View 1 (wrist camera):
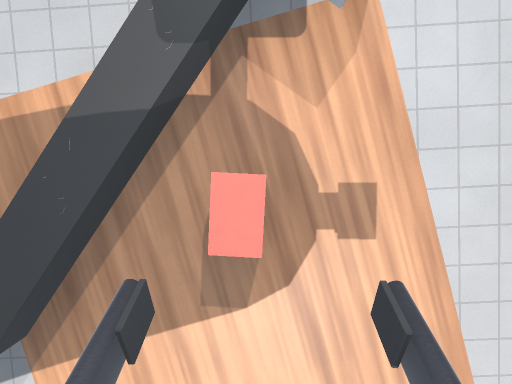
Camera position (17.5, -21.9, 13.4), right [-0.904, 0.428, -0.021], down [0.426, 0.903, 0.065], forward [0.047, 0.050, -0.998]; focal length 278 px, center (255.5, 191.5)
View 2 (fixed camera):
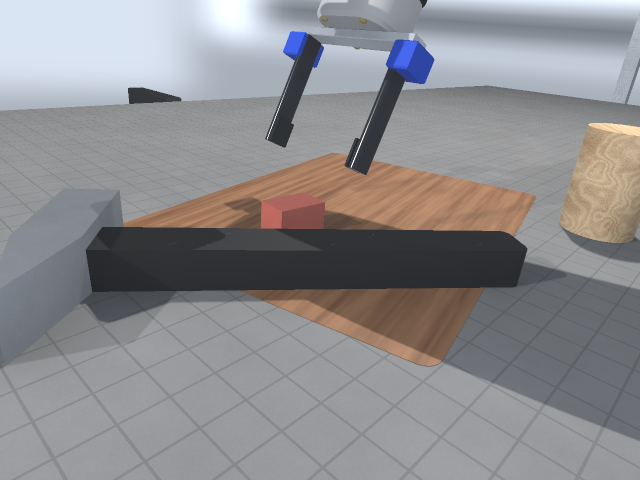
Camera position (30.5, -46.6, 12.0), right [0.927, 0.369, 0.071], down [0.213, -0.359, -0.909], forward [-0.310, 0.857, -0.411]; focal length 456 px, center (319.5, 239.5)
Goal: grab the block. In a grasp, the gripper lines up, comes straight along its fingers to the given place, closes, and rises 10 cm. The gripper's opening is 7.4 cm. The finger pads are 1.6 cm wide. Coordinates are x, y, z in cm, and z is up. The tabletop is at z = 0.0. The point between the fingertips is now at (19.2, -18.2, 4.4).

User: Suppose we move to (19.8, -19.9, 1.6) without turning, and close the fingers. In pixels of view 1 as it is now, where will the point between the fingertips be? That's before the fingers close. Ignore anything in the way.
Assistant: (232, 237)

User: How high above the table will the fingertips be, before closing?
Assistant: 1.6 cm

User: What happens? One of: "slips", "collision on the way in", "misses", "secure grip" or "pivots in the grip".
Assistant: secure grip
